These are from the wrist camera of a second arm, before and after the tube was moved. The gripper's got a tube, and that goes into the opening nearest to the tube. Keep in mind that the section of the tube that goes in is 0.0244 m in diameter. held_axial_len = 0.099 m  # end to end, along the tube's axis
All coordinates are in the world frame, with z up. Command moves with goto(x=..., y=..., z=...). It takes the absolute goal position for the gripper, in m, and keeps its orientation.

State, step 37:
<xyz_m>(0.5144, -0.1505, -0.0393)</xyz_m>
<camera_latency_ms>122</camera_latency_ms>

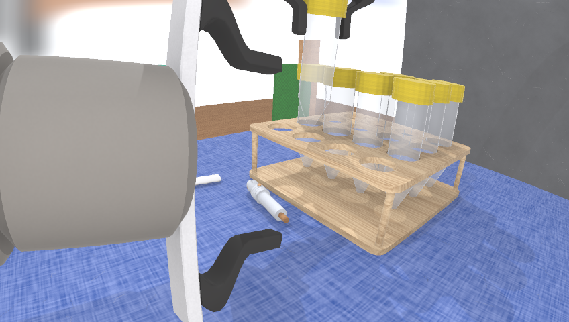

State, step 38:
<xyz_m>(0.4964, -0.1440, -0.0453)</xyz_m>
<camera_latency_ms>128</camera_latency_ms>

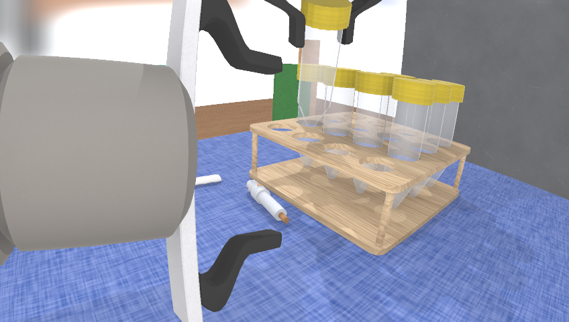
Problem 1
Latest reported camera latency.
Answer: 128 ms
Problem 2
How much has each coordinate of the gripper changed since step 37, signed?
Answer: (-0.0180, 0.0065, -0.0060)
